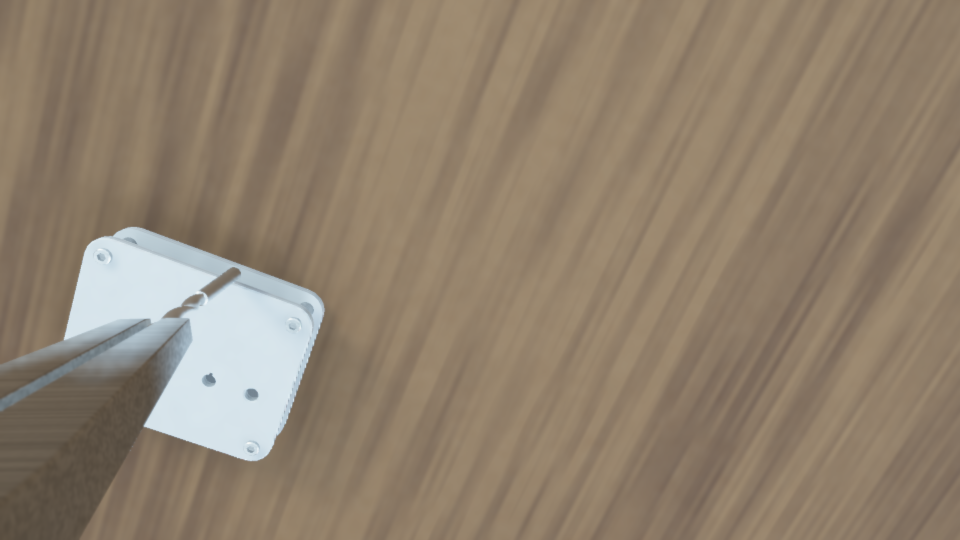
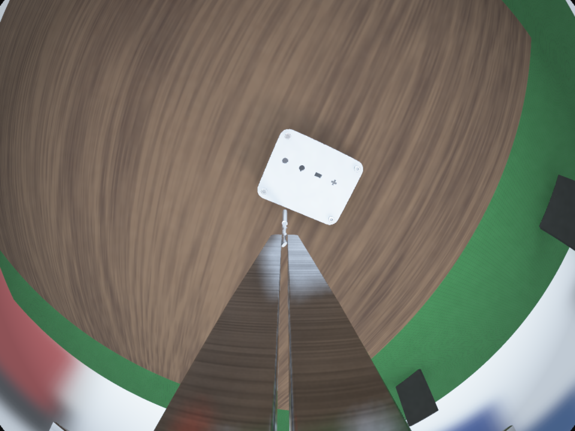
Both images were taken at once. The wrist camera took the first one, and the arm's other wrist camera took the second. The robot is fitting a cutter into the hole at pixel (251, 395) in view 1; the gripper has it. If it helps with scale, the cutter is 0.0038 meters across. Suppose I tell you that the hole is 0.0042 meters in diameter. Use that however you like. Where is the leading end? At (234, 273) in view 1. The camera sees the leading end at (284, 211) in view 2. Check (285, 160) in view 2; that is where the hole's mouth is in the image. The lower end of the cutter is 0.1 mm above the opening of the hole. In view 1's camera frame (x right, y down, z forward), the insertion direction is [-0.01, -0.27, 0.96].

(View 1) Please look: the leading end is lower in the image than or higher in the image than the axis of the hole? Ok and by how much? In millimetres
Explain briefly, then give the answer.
Leading end at (234, 273), hole at (251, 395)
Gap along the axis ≈ 0.1 mm
Pushed straight in, it lands at (234, 273)
Its miss has a component of 122.9 px toward the top of the picture
Scale that way ≈ 3.21 px/mm
Offset = 122.9 / 3.21 = 38.3 mm
Answer: higher, 38.3 mm
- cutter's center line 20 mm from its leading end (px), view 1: (205, 295)
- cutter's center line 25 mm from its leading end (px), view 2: (284, 224)
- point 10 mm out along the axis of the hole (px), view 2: (285, 162)
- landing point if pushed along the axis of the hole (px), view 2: (284, 211)
